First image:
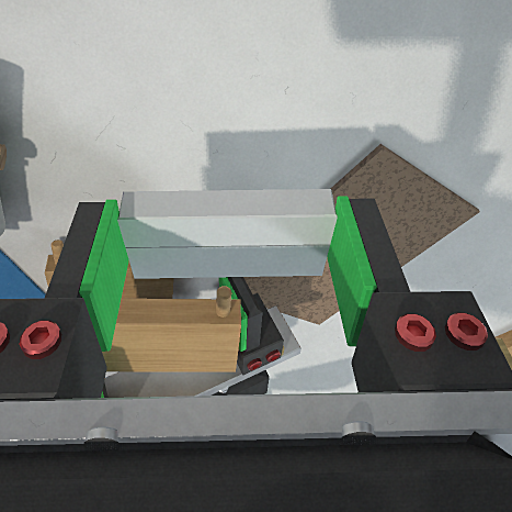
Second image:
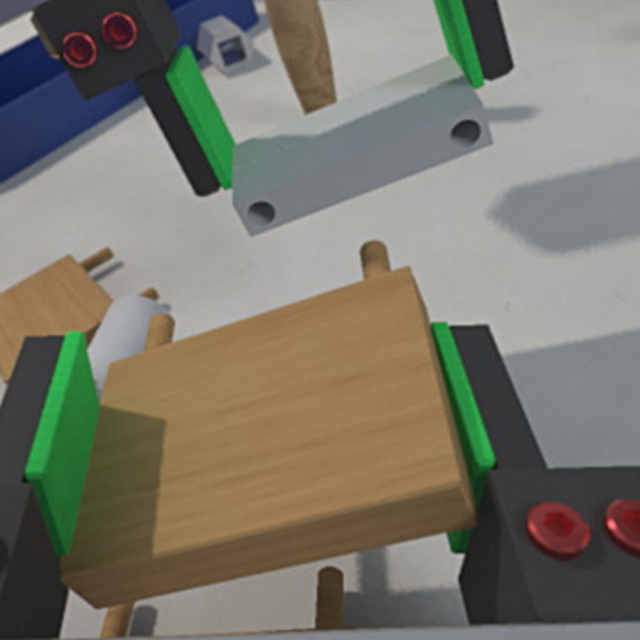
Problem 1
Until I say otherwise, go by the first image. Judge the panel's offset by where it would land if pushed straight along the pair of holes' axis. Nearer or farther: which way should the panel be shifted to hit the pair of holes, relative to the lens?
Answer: Nearer
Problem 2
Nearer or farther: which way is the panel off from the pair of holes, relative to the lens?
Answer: Farther
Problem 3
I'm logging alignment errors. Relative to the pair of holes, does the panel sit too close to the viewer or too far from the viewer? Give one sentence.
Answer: It sits too far from the viewer.
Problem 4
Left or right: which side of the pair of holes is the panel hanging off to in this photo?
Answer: left
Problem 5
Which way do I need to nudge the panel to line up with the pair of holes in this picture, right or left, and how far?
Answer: Right, 20 mm
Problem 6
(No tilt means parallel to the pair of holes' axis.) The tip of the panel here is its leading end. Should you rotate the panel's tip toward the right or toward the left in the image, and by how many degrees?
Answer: Toward the left, 2°
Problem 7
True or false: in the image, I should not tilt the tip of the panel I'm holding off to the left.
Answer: False
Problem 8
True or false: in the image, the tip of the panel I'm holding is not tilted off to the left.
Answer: True
